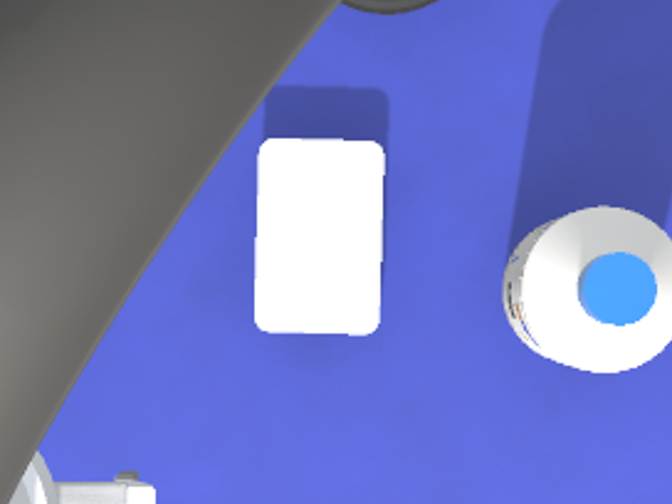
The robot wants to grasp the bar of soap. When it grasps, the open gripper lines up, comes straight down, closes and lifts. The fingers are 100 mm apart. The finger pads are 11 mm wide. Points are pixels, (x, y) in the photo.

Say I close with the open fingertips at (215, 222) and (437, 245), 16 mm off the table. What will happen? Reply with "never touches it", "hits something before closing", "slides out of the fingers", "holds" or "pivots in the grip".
holds
